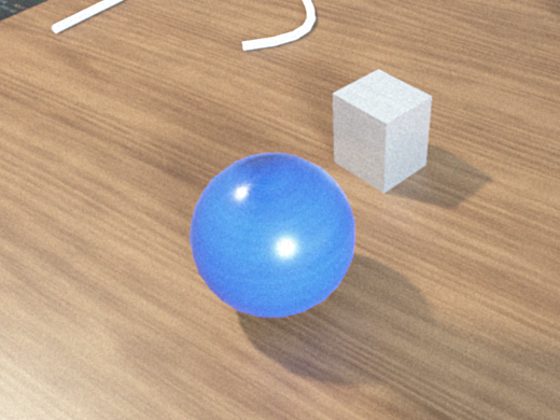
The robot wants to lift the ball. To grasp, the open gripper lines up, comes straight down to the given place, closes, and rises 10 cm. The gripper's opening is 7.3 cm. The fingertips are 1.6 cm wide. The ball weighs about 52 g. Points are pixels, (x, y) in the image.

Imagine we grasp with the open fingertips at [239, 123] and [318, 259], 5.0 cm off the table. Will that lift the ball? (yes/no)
no
